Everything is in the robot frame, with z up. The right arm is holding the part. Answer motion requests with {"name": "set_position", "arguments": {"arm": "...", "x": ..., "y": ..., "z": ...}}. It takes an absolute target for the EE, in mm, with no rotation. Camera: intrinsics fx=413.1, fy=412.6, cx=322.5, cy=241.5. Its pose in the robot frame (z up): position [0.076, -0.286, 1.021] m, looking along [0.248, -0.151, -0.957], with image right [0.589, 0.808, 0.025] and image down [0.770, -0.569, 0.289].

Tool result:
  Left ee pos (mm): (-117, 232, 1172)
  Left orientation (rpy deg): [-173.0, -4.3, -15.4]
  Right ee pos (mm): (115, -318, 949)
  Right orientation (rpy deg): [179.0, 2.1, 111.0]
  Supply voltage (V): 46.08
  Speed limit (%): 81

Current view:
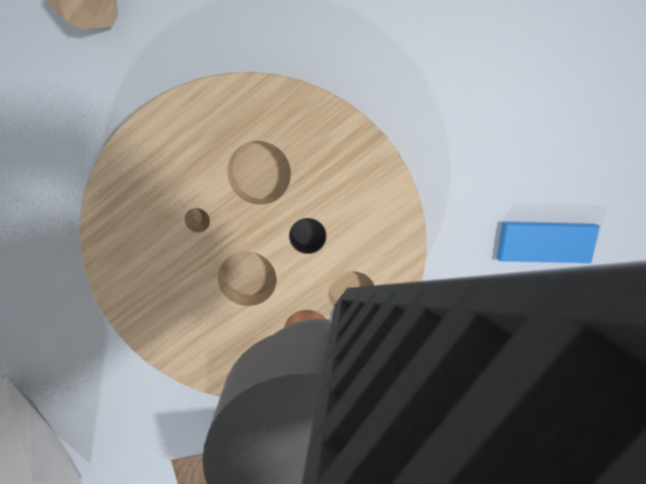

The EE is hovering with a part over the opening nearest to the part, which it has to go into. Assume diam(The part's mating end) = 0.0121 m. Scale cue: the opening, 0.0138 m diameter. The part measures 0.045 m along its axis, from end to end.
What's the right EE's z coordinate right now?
949 mm
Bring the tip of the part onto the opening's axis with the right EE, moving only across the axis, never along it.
{"name": "set_position", "arguments": {"arm": "right", "x": 108, "y": -313, "z": 949}}
